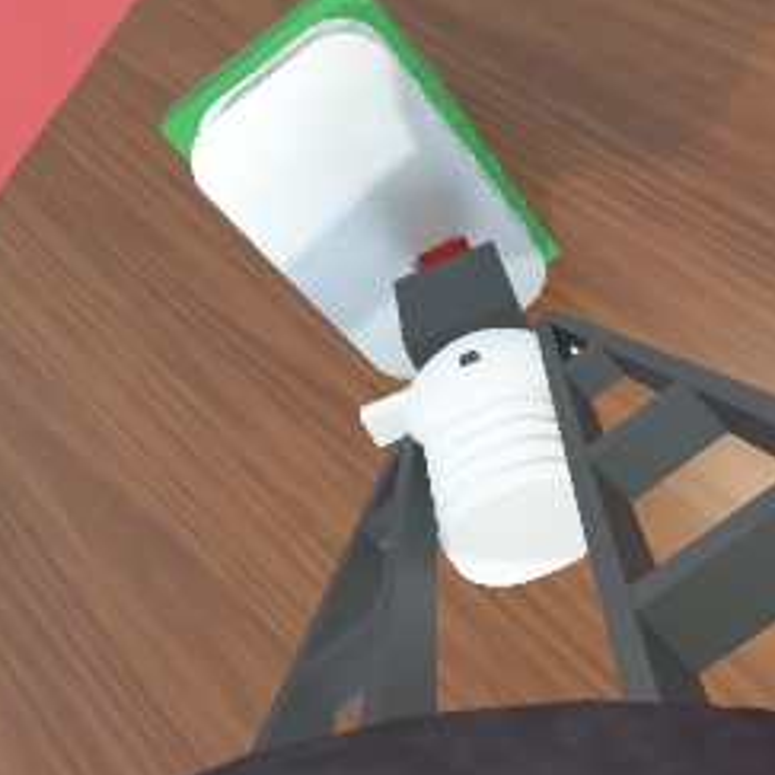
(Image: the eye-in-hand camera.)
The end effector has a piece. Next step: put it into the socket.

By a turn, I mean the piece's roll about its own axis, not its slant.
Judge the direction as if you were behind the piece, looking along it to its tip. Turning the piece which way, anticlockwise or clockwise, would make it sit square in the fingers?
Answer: Anticlockwise

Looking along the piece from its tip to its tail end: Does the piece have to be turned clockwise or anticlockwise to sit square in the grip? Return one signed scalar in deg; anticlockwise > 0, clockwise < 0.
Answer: -19

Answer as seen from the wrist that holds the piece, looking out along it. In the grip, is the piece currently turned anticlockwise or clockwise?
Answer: Clockwise

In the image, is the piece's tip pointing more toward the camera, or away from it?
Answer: Away
